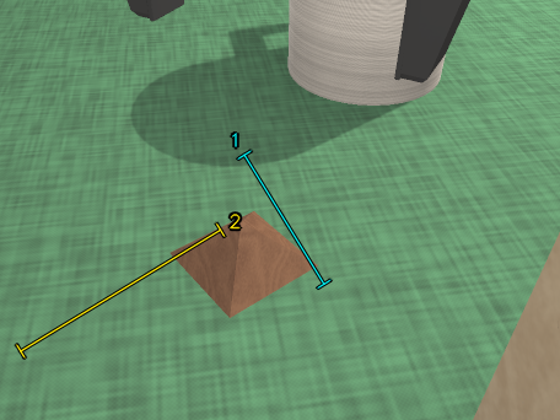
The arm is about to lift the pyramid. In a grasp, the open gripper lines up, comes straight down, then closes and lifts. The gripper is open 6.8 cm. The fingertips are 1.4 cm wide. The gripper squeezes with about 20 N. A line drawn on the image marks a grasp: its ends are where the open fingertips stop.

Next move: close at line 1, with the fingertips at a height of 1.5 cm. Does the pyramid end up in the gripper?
No
